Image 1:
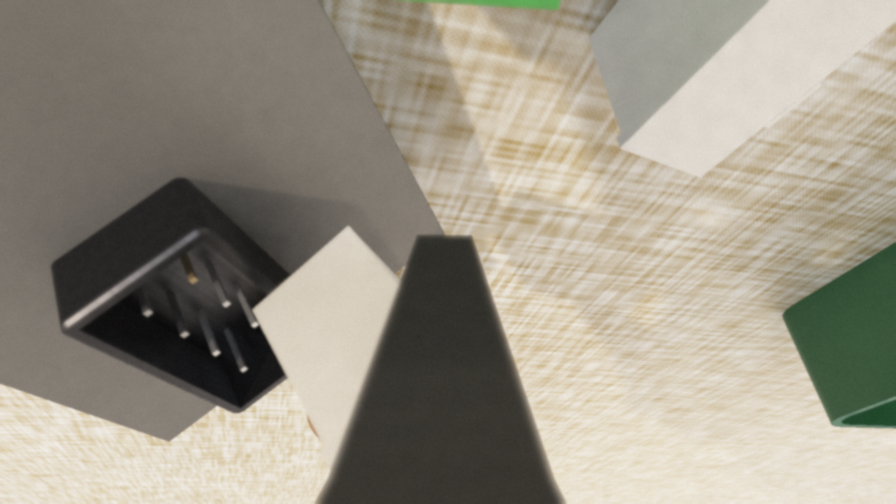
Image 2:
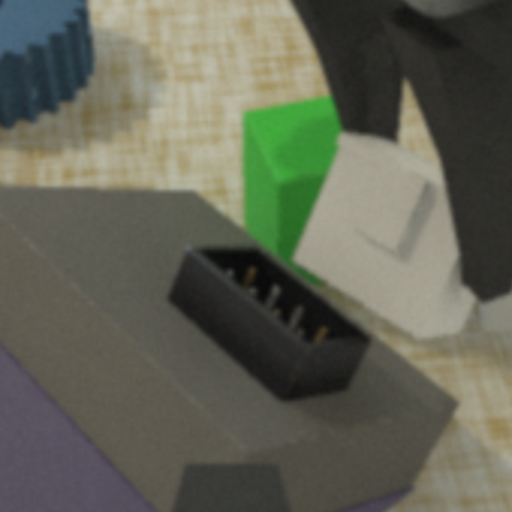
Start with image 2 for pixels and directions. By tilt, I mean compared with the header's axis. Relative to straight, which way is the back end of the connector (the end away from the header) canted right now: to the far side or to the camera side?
Far side
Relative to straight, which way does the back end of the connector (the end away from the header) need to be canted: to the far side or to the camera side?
Camera side
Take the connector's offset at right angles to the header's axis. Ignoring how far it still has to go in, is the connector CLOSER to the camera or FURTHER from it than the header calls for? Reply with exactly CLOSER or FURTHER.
FURTHER
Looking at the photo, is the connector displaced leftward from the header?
No
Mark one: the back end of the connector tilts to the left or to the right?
left
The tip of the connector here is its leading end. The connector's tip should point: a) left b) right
a
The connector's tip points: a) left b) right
b
